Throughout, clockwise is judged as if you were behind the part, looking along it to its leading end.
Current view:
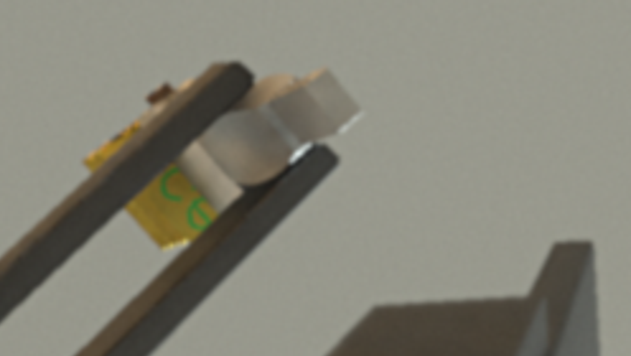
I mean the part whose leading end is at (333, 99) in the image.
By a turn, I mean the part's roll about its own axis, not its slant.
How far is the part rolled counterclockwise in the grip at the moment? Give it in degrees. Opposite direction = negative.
7
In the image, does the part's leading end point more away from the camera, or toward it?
Toward
